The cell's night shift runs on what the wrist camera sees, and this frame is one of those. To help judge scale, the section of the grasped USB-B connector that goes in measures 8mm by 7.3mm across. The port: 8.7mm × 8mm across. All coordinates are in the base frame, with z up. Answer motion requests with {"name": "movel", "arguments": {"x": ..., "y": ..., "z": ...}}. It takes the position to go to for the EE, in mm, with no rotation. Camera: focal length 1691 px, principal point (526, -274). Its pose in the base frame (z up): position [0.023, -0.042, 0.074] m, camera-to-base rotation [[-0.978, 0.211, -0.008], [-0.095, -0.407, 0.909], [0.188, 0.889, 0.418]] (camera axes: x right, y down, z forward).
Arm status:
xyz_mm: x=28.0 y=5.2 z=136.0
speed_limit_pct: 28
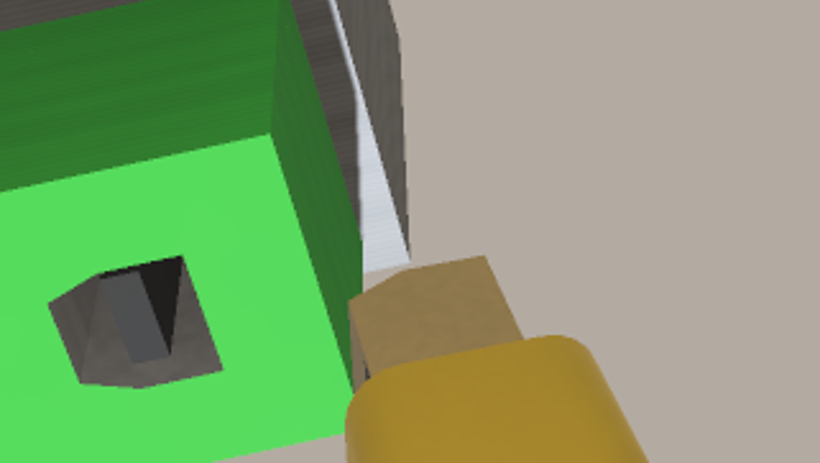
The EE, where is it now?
x=28.0 y=5.2 z=136.0
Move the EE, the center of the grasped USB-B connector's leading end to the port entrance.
{"name": "movel", "arguments": {"x": 44.1, "y": 10.8, "z": 136.6}}
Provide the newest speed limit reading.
28%
